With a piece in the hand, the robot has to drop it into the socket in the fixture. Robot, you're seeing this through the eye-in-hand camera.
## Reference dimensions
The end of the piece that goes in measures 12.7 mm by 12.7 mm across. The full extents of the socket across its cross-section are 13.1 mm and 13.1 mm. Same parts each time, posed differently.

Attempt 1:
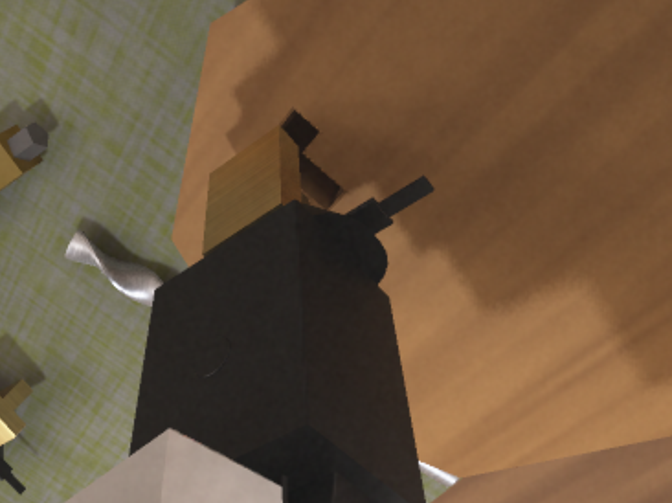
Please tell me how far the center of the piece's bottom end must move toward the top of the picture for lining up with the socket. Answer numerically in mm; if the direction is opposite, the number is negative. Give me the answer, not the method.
-0.3
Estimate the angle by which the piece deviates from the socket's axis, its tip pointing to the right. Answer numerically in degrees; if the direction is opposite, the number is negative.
-18
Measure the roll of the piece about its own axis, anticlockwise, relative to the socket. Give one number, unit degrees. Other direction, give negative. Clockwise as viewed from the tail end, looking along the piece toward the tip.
-17
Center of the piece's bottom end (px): [271, 177]
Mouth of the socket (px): [301, 172]
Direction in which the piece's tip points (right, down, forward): [-0.02, -0.71, 0.71]

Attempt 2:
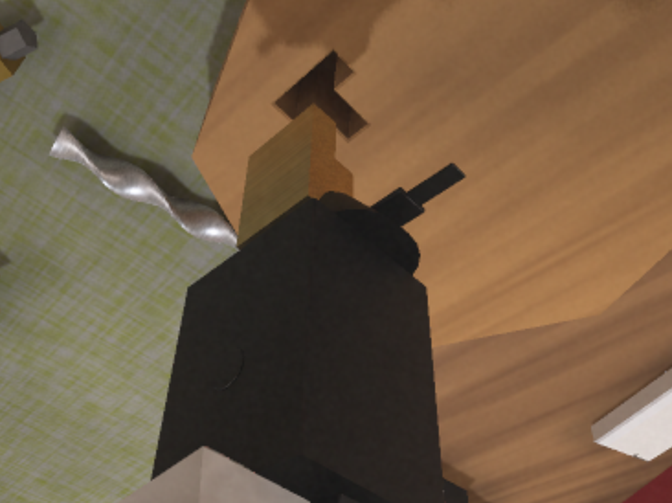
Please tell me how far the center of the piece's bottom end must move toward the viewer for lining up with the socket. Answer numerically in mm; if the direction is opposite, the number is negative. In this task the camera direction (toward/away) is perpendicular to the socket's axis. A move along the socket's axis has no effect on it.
-3.2
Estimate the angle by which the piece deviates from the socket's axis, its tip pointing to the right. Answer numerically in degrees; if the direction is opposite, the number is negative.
-2
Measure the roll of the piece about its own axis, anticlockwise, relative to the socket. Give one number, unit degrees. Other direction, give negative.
0
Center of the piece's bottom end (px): [312, 155]
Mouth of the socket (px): [330, 106]
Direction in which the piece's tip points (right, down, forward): [0.06, -0.77, 0.63]

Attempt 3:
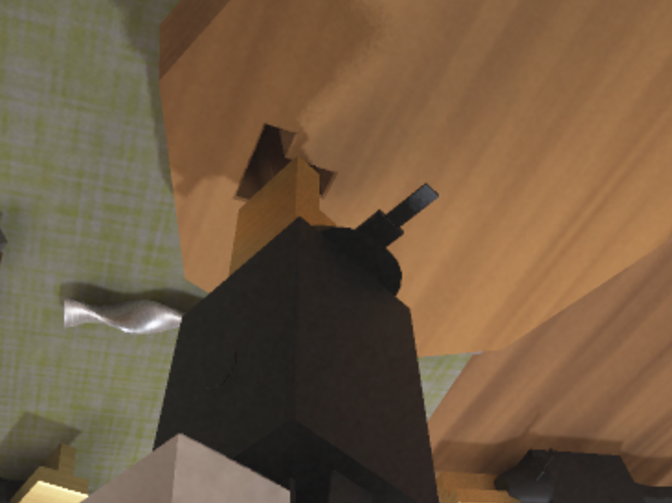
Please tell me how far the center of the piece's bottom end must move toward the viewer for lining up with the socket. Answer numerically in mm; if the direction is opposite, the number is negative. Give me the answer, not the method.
2.5
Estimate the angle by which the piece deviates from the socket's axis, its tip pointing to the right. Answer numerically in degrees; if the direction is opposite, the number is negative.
8
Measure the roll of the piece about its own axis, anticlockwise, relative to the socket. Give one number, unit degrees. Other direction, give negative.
-22
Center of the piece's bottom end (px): [298, 207]
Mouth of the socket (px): [290, 174]
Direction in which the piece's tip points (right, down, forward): [0.04, -0.65, 0.76]

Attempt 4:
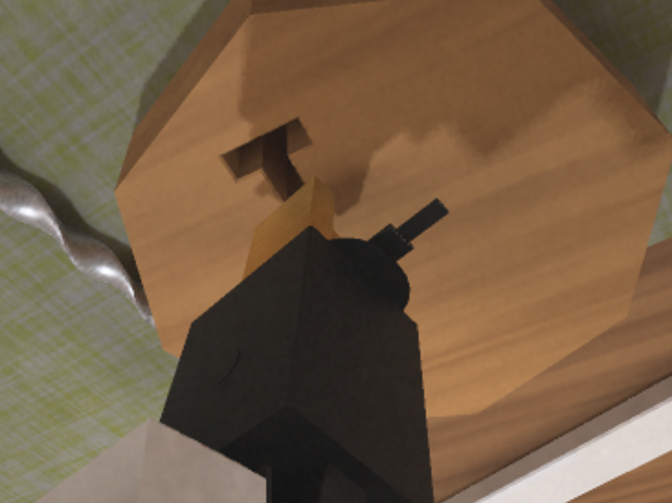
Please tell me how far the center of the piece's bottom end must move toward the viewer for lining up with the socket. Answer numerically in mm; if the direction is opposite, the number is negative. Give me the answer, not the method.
6.0
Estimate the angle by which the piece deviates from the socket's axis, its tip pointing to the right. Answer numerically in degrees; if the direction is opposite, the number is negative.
5
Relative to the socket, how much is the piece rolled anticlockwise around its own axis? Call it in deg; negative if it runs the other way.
17
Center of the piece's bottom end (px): [313, 227]
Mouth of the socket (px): [280, 172]
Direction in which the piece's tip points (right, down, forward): [0.09, -0.59, 0.81]
